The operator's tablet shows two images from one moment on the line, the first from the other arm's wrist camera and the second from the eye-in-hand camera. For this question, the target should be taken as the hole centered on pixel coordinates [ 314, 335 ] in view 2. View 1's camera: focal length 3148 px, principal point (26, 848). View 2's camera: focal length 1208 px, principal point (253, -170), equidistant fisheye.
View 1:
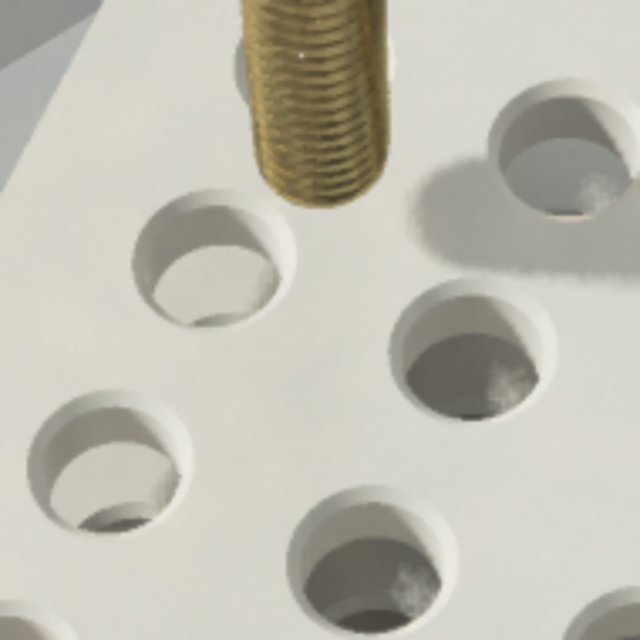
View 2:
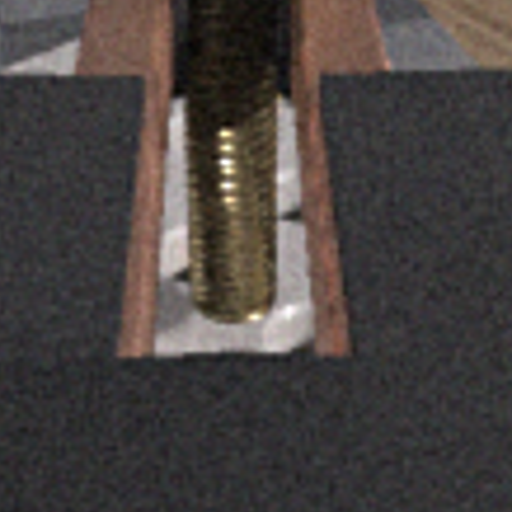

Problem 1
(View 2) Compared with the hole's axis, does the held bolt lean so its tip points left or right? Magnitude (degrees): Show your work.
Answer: Tip at (233, 297)
30 mm back along its center line: (231, 115)
If it were straight, that would be at (230, 117)
The difference has a component of 0.7 px right
At about 8.16 px/mm, that's 0.7 / 8.16 = 0.1 mm
Its tail end leans asin(0.1 / 30) = 0° that way
Final answer: 0°
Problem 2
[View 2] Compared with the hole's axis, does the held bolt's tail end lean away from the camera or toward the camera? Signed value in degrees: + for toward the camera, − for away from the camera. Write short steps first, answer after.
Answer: If it were straight, the held bolt would be seen about 48° from end-on
It's seen about 48° from end-on
Its tail end leans 48 - 48 = 0°
Final answer: 0
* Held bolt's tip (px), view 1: (322, 153)
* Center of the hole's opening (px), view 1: (214, 259)
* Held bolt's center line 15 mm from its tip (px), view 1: (316, 55)
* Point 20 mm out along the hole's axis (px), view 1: (198, 135)
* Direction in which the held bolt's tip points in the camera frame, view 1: [0.12, 0.33, 0.94]
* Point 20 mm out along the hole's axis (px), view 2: (318, 227)
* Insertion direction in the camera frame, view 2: [0.00, 0.94, 0.34]
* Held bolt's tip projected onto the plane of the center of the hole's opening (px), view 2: (234, 340)
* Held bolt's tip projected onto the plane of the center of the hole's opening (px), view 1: (325, 203)
